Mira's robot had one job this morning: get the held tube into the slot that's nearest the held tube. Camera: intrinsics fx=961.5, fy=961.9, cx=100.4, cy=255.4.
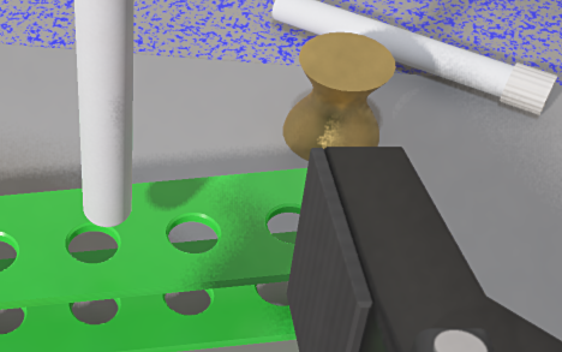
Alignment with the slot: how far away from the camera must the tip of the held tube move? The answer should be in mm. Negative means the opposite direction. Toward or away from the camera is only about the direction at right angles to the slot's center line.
2.4

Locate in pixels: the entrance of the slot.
(93, 242)

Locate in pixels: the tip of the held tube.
(107, 210)

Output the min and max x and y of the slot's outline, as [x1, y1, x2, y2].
[67, 223, 118, 261]

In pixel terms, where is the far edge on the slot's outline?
(92, 223)

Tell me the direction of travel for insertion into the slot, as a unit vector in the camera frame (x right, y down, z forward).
[0.02, 0.65, 0.76]

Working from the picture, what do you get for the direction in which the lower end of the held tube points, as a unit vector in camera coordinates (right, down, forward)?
[0.02, 0.65, 0.76]

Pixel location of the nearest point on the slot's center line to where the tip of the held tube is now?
(91, 203)

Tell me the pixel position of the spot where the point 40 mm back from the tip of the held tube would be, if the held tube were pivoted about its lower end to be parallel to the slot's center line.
(105, 58)

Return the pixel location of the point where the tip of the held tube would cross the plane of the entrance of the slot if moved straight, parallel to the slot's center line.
(108, 249)
